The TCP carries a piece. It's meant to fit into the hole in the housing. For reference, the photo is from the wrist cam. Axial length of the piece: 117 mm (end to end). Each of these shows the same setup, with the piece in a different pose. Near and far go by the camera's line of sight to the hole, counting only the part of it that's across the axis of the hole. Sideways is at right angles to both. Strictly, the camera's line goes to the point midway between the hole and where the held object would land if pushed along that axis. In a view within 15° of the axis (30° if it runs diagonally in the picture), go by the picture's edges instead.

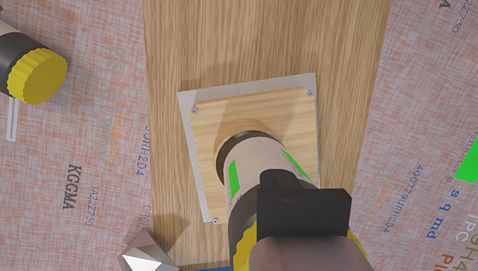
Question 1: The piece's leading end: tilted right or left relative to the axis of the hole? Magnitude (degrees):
0°
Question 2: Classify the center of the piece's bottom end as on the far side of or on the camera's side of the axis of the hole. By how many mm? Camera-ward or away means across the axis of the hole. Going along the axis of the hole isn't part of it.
1.0 mm to the camera's side
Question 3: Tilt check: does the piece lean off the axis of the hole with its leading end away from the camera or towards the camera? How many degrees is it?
0°
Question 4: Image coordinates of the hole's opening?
(251, 164)
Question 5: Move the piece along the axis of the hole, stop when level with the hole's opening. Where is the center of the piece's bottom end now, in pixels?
(254, 161)
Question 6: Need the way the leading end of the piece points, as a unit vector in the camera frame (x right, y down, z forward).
[-0.09, -0.28, 0.96]

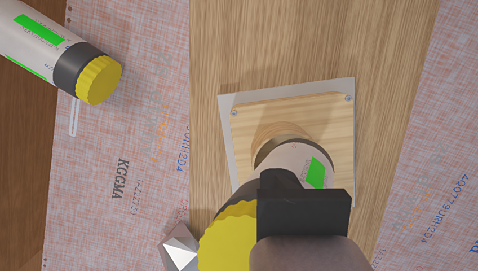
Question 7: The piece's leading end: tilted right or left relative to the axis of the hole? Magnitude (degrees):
17° right
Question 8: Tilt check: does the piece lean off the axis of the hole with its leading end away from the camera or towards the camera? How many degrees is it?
12° away
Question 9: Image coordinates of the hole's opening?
(288, 166)
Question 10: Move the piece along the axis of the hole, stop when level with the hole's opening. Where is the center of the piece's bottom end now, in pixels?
(296, 163)
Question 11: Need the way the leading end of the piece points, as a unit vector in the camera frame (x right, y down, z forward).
[0.37, -0.22, 0.90]

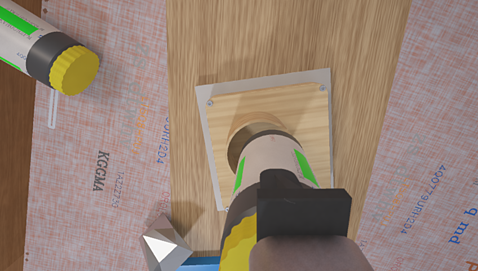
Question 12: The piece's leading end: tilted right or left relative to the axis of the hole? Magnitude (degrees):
5° right
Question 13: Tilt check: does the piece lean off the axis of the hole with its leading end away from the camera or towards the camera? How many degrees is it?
0°
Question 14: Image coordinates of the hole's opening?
(260, 155)
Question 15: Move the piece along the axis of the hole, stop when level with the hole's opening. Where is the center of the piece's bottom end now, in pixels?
(270, 154)
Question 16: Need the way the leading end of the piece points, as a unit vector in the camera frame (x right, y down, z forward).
[0.09, -0.30, 0.95]

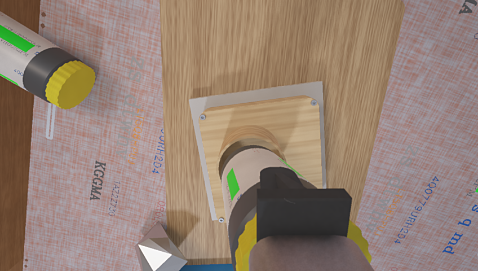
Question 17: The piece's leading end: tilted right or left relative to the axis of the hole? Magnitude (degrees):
9° left
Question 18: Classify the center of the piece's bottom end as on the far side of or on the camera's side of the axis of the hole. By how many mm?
0.2 mm to the camera's side
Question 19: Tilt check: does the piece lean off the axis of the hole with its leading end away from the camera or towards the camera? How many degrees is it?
7° away
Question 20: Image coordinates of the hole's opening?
(251, 169)
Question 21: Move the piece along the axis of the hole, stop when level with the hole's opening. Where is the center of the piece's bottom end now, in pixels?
(251, 169)
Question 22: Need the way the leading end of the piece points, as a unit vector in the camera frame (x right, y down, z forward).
[-0.12, -0.14, 0.98]

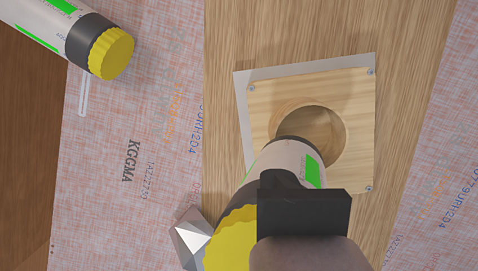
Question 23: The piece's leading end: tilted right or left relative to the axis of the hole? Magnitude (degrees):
15° right
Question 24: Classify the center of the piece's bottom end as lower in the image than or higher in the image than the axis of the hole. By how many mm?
19.3 mm lower
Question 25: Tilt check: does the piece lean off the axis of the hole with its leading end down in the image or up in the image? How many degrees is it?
1° down
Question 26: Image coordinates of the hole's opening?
(310, 140)
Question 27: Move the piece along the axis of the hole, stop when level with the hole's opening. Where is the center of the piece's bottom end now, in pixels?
(287, 161)
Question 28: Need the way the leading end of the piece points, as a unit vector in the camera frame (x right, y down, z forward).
[0.28, -0.25, 0.93]

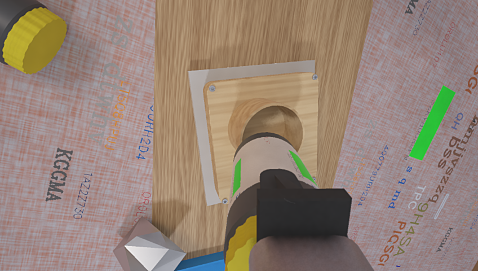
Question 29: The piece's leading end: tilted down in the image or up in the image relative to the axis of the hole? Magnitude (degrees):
12° up
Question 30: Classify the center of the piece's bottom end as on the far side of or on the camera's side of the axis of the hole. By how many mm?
1.1 mm to the camera's side
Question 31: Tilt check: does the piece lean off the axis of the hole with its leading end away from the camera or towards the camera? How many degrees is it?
14° away
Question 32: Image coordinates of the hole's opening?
(273, 138)
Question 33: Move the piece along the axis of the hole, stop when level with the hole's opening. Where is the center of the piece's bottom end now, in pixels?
(258, 156)
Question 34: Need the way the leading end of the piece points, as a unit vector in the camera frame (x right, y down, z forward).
[0.02, -0.28, 0.96]
